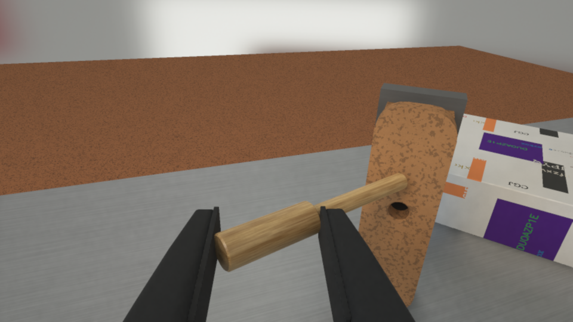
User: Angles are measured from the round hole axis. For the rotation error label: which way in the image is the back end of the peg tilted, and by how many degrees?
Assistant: Left, 34°
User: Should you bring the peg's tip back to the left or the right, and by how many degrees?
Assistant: The left, 34°
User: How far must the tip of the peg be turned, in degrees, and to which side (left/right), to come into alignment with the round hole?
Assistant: 34 degrees, left
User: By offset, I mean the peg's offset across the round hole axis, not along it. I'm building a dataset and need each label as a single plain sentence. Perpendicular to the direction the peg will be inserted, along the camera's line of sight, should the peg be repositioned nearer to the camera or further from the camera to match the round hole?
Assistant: It should be repositioned further from the camera.
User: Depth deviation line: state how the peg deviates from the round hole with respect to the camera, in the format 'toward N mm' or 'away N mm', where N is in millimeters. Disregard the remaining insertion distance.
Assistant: toward 15 mm
